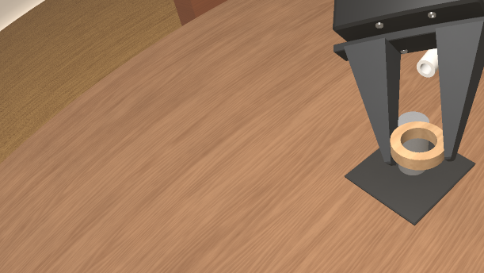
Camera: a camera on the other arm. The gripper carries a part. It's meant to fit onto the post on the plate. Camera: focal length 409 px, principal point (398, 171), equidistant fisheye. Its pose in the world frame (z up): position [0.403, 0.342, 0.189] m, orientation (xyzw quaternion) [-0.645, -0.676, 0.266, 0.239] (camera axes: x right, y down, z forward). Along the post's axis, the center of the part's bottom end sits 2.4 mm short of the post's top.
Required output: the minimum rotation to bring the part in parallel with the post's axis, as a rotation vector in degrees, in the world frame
[1, 2, 0]

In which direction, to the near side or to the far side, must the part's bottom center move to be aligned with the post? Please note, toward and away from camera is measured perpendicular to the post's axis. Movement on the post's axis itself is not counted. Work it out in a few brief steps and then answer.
Bottom at (418, 150), post at (413, 121)
Gap along the axis ≈ 2.4 mm
Pushed straight on, it lands at (418, 153)
Its miss has a component of 31.1 px to the near side
Scale that way ≈ 1.09 px/mm
Offset = 31.1 / 1.09 = 28.5 mm
Answer: Far side

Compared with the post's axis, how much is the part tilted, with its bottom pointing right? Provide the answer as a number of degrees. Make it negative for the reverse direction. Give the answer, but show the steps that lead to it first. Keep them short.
Bottom at (418, 150)
10 mm back along its center line: (418, 137)
If it were straight, that would be at (418, 138)
The difference has a component of 0.2 px right
At about 1.71 px/mm, that's 0.2 / 1.71 = 0.1 mm
Its back end leans asin(0.1 / 10) = 1° that way, so its bottom points left
Answer: -1

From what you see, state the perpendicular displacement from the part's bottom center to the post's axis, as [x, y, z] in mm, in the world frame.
[-28.5, -4.1, 0.0]

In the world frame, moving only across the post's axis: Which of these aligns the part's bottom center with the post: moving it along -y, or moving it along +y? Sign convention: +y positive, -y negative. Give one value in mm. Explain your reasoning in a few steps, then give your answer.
Move right ≈ -3.6 mm, along [-0.02, 1.00, 0.00]
Move to the far side ≈ 28.5 mm, along [-1.00, -0.02, 0.00]
y: -3.6 × 1.0 + 28.5 × -0.02 = -4.2 mm
Answer: -4.2

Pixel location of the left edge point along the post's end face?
(397, 121)

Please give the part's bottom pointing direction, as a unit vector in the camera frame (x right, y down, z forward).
[0.01, 0.69, 0.73]

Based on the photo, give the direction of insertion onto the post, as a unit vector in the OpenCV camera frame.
[0.02, 0.67, 0.74]

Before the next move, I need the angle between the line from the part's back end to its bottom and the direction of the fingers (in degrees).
55

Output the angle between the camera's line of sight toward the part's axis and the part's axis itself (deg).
46

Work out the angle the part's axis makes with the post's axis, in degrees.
2
